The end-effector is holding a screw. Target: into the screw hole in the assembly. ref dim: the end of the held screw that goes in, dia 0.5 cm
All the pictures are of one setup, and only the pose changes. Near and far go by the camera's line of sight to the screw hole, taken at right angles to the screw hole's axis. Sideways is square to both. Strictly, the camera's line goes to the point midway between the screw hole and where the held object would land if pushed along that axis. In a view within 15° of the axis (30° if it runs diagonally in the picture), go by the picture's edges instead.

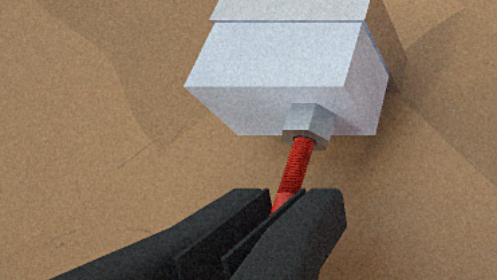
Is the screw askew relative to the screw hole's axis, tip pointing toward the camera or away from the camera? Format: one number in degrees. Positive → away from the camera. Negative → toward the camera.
0
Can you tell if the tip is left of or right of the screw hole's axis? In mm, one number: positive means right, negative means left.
0.0
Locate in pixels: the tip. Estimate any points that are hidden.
[304, 141]

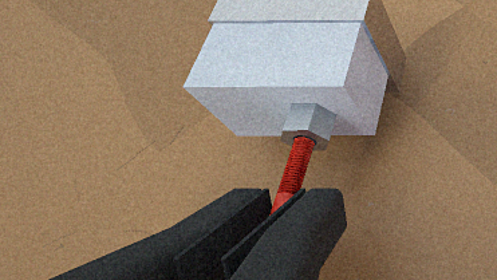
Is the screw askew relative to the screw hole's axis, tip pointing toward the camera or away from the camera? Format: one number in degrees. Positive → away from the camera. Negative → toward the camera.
0
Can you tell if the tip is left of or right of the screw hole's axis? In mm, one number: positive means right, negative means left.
0.0
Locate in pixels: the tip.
[304, 141]

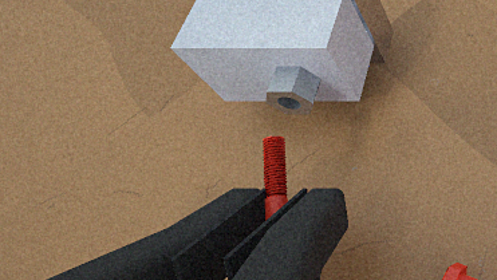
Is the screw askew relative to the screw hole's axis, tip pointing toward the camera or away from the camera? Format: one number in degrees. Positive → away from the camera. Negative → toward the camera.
-4
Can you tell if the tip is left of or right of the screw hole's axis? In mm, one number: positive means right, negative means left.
-0.6
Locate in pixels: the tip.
[273, 139]

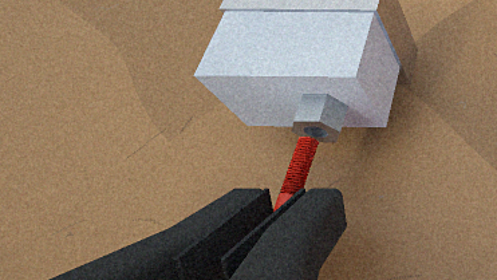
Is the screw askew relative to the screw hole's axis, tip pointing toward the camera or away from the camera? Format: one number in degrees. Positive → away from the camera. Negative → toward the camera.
-3
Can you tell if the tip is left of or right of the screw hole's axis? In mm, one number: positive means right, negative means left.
-0.9
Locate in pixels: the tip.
[308, 140]

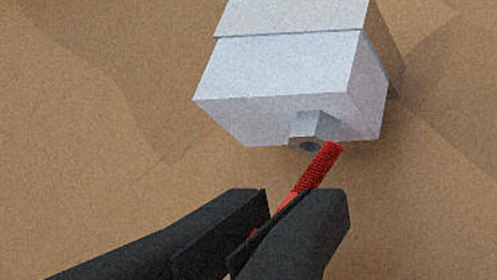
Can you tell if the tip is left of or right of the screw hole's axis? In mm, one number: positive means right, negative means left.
+5.5
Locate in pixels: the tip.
[335, 145]

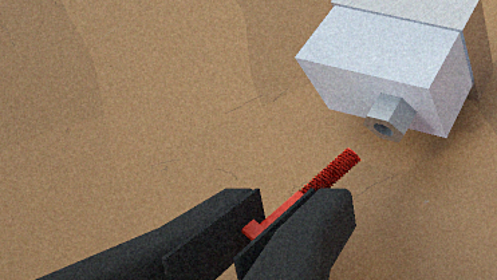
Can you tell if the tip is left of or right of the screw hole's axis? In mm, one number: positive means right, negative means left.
-3.3
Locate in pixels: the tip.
[354, 154]

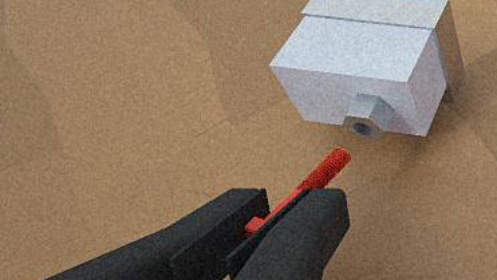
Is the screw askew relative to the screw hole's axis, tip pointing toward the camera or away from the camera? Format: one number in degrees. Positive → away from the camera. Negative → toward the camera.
+2
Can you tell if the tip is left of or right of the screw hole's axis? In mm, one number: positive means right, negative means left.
-1.5
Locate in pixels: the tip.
[343, 154]
